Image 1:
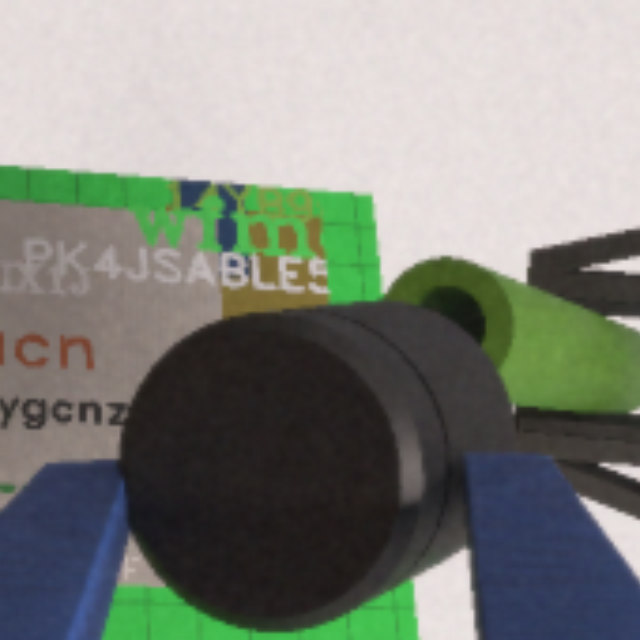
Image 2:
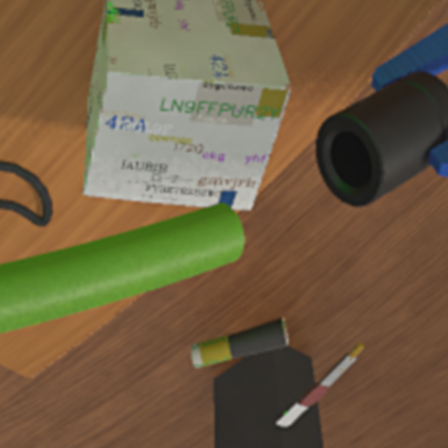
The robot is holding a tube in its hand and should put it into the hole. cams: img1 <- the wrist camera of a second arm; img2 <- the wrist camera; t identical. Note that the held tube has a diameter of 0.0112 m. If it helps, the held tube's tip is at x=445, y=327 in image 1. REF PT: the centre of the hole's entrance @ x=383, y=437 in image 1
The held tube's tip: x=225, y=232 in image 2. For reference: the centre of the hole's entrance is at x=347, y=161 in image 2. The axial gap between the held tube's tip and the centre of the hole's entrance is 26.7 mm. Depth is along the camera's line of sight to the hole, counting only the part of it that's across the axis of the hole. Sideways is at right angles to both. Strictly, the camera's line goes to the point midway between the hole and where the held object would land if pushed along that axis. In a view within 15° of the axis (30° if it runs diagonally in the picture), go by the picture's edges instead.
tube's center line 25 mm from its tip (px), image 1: x=500, y=341
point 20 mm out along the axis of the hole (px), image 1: x=455, y=415
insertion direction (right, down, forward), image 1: [-0.25, 0.14, -0.96]
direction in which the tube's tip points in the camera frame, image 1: [-0.20, 0.05, -0.98]
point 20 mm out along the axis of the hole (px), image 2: x=269, y=202
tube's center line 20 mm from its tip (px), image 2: x=130, y=263
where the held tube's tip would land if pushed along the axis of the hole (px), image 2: x=330, y=178
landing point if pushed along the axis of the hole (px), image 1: x=347, y=343
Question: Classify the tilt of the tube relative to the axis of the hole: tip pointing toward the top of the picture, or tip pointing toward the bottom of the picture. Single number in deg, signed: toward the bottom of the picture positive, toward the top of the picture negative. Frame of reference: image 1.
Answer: -4
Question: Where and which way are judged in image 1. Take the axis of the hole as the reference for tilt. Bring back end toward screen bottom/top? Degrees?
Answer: Toward screen top, 4°
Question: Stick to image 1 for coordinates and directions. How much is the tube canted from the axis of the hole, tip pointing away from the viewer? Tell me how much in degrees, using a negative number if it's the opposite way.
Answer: -4
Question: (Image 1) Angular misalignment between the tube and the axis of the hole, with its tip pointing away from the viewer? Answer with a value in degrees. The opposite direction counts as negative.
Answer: -4
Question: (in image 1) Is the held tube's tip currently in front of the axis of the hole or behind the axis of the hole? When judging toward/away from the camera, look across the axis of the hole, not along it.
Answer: behind
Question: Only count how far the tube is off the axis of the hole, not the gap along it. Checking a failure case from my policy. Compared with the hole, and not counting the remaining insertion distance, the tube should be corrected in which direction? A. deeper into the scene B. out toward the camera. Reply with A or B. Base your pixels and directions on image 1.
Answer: B
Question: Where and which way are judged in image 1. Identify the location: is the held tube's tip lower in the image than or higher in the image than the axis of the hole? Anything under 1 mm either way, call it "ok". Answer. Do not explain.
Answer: higher
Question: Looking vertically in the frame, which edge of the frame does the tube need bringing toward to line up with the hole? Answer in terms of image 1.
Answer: The bottom edge
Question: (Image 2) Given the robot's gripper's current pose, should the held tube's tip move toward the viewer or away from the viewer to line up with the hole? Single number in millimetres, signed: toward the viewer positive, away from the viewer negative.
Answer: 6.8
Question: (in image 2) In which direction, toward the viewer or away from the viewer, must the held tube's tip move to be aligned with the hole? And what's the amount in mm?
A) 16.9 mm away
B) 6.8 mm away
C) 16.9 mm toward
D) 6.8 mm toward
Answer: D
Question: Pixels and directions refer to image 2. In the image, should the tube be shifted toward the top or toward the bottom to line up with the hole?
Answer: Toward the top
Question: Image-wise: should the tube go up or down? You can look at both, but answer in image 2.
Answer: Up
